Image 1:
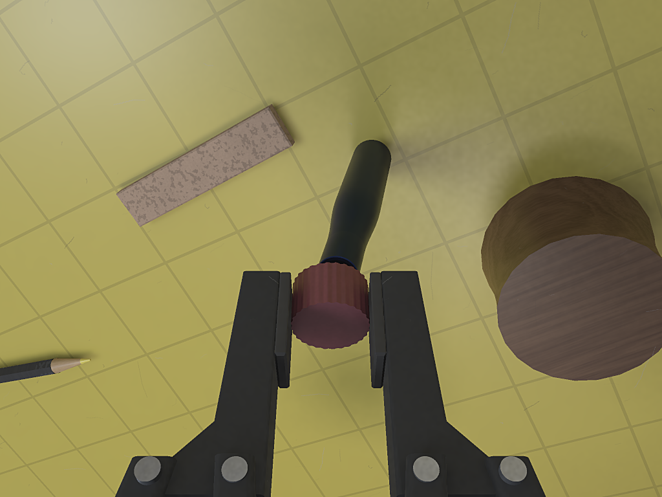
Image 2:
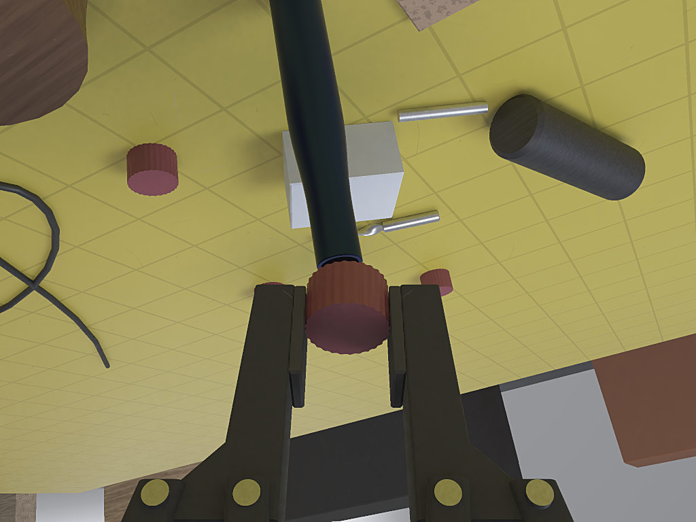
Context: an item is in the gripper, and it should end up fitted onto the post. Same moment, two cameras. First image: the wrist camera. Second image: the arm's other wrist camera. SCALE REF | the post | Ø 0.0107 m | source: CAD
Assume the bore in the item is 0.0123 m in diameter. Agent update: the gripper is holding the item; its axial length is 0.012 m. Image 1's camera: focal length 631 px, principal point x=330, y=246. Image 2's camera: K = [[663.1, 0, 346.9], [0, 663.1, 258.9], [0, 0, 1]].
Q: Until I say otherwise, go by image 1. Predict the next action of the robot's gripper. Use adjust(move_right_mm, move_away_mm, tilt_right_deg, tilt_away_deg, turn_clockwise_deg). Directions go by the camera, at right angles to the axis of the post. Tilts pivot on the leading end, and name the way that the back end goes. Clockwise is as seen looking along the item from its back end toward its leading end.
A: adjust(0.7, -0.2, -13, -17, 0)
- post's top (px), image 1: x=337, y=275
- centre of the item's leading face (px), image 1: x=330, y=287
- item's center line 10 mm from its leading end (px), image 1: x=330, y=320
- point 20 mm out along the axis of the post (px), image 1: x=323, y=320
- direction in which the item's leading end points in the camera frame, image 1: [0.00, -0.73, 0.68]
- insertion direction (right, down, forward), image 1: [0.16, -0.46, 0.87]
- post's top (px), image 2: x=339, y=264
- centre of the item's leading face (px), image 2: x=347, y=288
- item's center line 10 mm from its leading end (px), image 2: x=347, y=323
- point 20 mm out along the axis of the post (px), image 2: x=354, y=348
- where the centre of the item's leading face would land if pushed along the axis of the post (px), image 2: x=343, y=264
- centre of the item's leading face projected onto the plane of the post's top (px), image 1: x=334, y=275
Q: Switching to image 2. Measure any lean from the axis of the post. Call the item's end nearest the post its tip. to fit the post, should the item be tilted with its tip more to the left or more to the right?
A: left
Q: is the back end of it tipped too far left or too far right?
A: left
